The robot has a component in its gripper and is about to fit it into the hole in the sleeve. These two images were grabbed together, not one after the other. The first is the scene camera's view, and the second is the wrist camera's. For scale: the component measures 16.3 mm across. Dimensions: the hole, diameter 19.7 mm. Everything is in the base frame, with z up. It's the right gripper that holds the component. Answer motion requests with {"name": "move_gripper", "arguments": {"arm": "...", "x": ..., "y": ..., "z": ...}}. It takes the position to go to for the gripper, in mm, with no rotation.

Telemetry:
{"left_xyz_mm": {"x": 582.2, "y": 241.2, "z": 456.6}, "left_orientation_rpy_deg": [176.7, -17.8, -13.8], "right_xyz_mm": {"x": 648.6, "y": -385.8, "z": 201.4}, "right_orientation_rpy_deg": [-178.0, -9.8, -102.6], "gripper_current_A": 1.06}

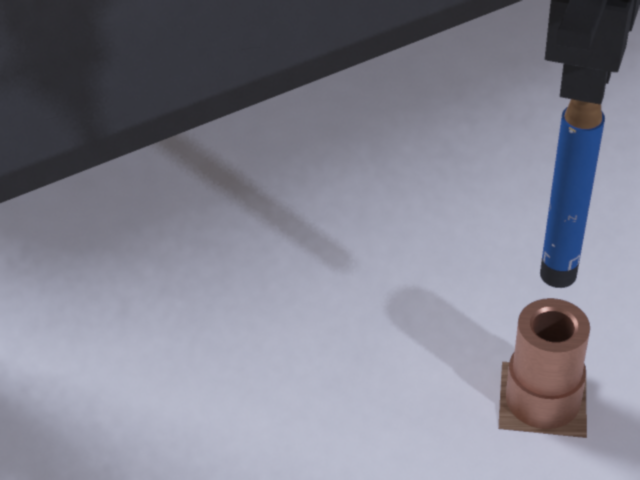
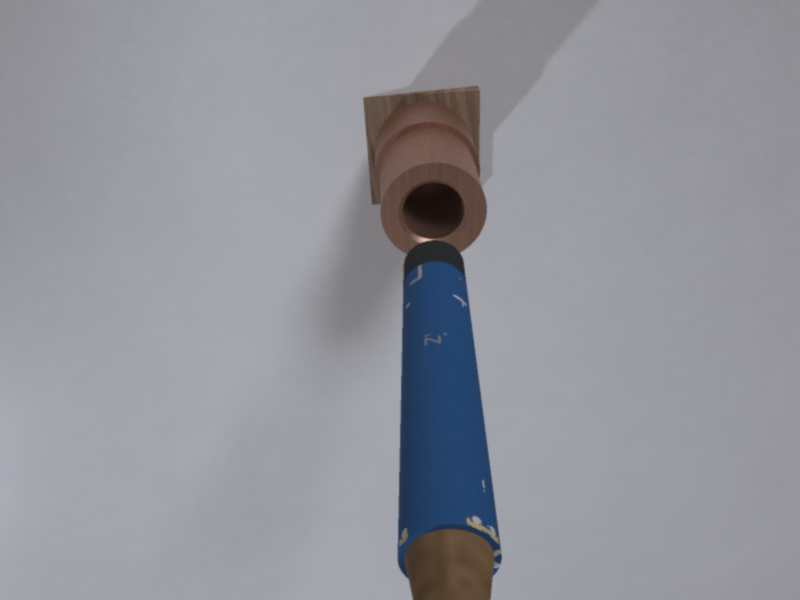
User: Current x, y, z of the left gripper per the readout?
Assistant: {"x": 582.2, "y": 241.2, "z": 456.6}

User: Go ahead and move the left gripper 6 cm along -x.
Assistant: {"name": "move_gripper", "arguments": {"arm": "left", "x": 522.2, "y": 241.2, "z": 456.6}}
